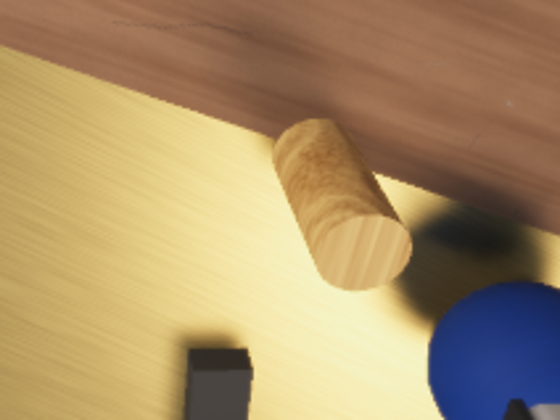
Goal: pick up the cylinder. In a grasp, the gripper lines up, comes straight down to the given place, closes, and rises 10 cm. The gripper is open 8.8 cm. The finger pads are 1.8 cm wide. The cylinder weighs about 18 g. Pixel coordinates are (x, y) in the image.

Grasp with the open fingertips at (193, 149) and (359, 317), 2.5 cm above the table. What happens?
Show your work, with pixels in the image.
Way in: clear.
The fingers overlap it by 3.1 cm from their tips.
They only catch its edge, so the first finger pushes it aside.
Answer: A finger catches its edge, and pushes it aside.
